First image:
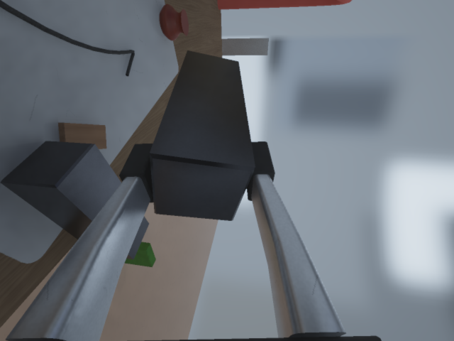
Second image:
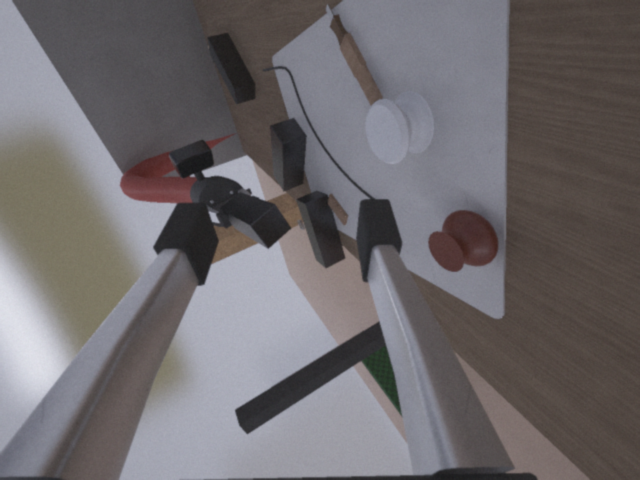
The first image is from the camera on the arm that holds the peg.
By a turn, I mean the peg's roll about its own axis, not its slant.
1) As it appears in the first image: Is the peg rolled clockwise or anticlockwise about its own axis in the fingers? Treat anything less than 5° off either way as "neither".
Clockwise
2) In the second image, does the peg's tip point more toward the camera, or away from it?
Toward
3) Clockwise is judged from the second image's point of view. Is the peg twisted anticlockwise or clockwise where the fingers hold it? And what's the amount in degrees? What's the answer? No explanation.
12° anticlockwise
